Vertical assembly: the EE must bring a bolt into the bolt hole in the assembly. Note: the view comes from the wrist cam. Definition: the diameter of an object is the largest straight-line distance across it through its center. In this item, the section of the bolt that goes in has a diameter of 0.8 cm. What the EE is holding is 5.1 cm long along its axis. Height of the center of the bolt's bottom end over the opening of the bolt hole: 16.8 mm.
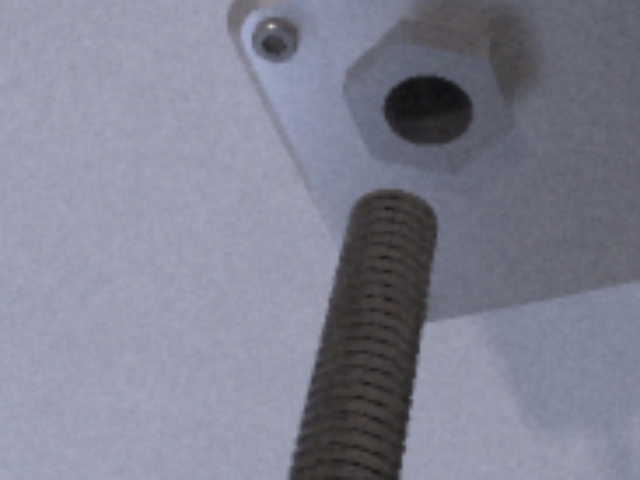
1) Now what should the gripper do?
Tilt the bolt's tail end 3° right, pivoting on its tip. Move the bolt 2 mm right and 1 mm to the far side. Then slide it straight in.

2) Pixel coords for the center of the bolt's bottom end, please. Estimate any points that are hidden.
(394, 219)

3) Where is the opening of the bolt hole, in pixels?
(428, 111)

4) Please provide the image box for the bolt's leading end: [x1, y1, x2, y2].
[350, 186, 438, 251]

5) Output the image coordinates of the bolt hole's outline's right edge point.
(473, 116)

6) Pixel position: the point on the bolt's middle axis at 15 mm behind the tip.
(369, 349)

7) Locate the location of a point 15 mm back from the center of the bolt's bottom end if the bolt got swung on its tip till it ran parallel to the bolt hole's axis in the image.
(380, 350)

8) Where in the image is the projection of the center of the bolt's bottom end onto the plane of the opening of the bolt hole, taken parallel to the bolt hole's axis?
(407, 101)
